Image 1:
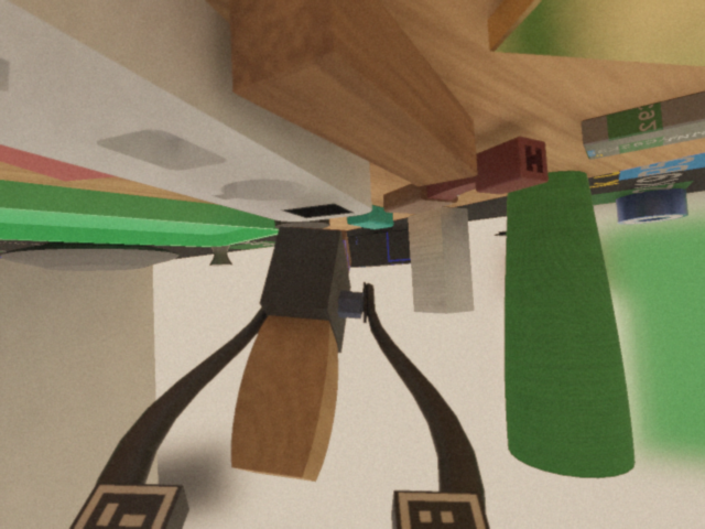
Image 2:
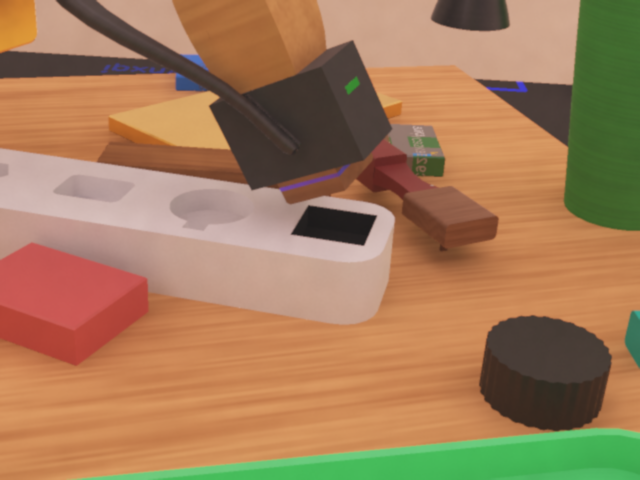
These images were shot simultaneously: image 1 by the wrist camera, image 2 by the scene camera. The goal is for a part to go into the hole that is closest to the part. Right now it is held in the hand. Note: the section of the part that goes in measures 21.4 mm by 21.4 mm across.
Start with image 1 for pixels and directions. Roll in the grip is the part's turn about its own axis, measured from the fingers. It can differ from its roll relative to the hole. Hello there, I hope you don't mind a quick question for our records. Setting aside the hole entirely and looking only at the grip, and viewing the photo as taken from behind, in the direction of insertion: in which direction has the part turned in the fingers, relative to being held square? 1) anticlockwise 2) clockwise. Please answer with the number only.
1

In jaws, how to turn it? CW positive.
+5.3°

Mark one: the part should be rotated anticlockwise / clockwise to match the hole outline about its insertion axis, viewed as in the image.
anticlockwise

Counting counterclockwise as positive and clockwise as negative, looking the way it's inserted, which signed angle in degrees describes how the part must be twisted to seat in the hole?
13.9°

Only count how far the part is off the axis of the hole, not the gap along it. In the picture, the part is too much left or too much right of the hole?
Too much right

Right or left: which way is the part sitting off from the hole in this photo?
right

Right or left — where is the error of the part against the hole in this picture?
Right

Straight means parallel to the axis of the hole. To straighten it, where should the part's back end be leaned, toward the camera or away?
It should be leaned away from the camera.

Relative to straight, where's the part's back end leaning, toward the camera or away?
It's leaning toward the camera.

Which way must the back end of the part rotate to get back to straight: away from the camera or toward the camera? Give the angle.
Away from the camera, 26.1°

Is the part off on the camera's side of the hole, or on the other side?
the camera's side

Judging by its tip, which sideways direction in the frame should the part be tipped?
Left

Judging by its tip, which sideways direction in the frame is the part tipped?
Right
